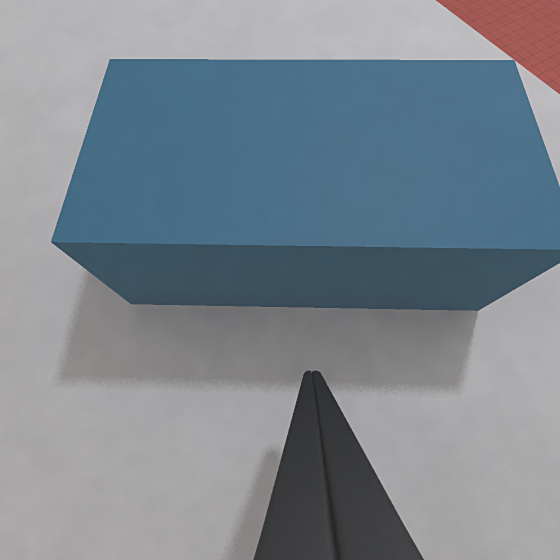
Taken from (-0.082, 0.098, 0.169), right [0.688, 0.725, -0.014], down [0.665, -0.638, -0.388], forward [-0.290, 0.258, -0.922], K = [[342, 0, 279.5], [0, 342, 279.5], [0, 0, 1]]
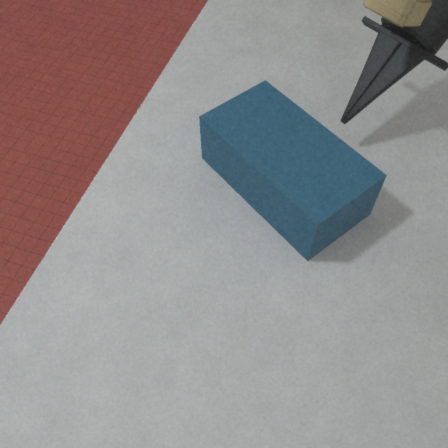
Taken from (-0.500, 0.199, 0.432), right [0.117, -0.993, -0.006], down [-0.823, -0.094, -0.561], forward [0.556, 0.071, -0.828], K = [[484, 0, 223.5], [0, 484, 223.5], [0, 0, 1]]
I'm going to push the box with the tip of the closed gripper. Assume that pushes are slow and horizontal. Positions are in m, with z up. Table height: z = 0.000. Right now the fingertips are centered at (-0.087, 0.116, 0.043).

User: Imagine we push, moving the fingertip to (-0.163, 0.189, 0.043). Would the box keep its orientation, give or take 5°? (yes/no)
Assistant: yes

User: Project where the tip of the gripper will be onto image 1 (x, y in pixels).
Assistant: (304, 148)

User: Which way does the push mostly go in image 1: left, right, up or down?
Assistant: up

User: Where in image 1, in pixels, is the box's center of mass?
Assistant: (305, 192)

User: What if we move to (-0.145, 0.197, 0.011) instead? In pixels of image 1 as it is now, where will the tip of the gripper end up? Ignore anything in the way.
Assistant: (335, 201)

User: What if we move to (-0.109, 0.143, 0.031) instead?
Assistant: (317, 296)

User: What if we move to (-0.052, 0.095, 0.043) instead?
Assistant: (344, 508)

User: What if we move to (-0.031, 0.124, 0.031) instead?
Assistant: (440, 483)

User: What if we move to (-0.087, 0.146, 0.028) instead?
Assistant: (359, 330)

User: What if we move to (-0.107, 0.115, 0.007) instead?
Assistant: (273, 354)
